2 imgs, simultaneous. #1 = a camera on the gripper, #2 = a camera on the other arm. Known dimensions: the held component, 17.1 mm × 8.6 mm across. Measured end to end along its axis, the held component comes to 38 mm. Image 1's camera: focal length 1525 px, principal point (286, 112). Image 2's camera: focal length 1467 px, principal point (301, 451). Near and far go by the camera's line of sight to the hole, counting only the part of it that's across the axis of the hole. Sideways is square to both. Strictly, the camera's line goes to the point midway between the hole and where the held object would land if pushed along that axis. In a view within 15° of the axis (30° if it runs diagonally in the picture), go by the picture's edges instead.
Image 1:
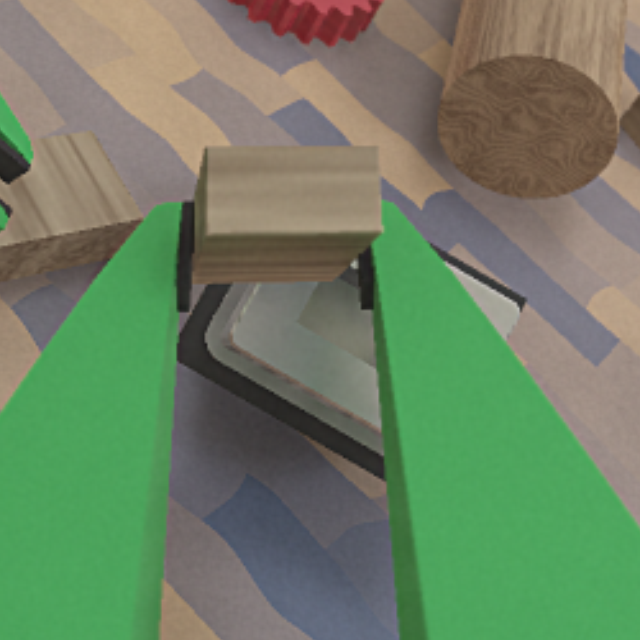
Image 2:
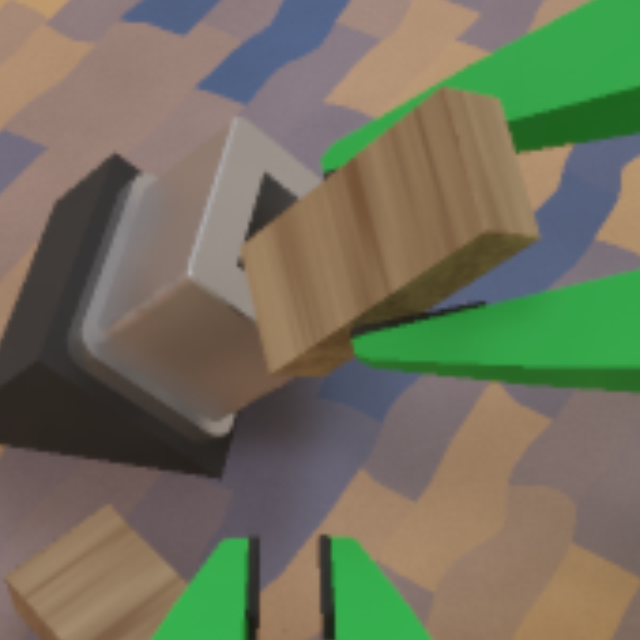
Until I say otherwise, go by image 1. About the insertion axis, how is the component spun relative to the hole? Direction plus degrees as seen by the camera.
CCW 30.8°
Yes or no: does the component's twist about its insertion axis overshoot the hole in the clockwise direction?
No
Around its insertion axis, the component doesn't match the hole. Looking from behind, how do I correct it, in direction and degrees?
Clockwise by 30.8°
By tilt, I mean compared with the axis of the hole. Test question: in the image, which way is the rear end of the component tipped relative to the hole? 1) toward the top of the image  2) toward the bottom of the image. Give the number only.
1
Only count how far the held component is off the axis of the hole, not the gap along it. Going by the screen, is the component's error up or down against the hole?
The error is up on the screen.
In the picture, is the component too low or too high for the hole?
It's too high in the picture.
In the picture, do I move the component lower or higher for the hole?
Move it lower in the picture.
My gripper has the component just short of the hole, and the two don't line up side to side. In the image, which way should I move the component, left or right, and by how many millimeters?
Right, 15 mm
